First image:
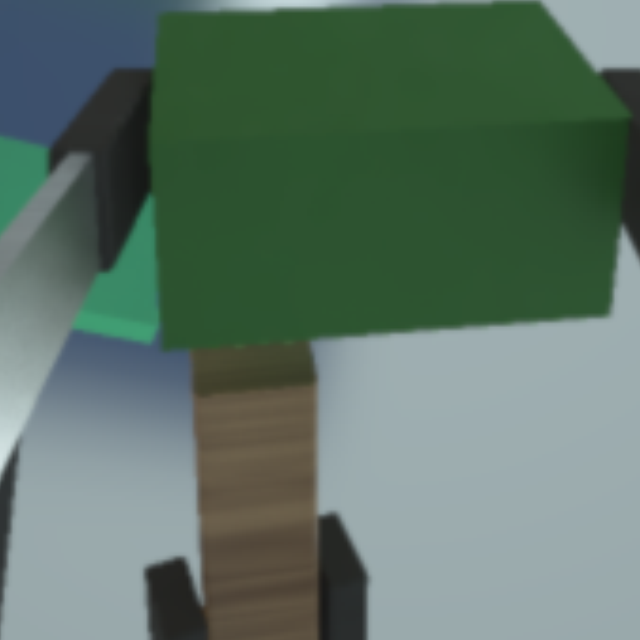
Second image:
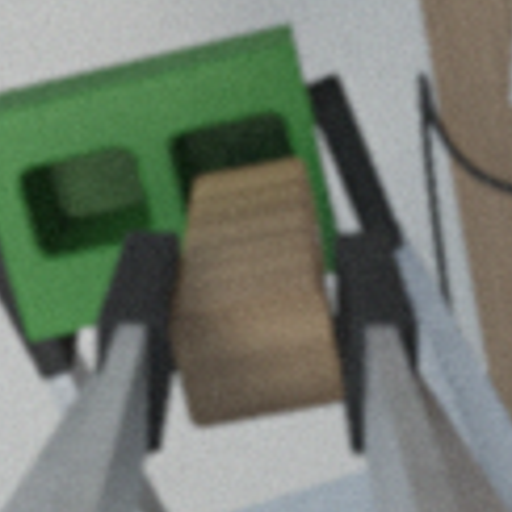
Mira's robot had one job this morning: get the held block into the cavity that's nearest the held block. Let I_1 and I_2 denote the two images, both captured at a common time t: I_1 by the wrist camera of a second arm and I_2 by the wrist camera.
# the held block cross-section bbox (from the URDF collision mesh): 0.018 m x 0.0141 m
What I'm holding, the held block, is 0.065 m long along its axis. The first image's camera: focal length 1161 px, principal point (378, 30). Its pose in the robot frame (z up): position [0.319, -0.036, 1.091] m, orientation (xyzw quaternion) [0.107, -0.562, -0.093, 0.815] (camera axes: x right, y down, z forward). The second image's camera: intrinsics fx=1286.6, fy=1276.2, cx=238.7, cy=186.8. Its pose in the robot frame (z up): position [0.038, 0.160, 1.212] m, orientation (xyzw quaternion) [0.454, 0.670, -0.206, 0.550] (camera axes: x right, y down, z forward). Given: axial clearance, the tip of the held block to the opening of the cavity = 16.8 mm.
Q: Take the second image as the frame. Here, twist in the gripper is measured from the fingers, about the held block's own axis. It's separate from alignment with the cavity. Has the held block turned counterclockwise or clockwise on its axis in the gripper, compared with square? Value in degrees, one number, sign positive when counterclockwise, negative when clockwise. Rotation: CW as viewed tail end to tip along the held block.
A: 11.8

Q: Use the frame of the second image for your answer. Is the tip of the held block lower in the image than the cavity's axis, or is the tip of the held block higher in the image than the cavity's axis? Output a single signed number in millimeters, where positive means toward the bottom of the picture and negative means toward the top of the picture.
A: 2.4
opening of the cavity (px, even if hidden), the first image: (269, 248)
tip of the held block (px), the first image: (252, 359)
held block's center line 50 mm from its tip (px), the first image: (258, 611)
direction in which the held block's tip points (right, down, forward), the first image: [0.02, -0.93, -0.37]
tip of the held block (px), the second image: (257, 208)
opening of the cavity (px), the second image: (236, 170)
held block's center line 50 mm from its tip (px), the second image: (256, 315)
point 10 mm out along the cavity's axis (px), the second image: (235, 184)
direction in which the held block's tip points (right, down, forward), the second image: [0.02, -0.25, 0.97]
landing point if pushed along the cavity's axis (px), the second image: (257, 183)
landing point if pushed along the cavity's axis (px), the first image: (250, 261)

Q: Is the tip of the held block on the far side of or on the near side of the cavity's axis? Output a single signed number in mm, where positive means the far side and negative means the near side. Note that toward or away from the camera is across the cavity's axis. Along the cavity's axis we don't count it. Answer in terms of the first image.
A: -3.3

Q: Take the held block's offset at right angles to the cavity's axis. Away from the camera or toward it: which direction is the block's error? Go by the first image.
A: Toward the camera.
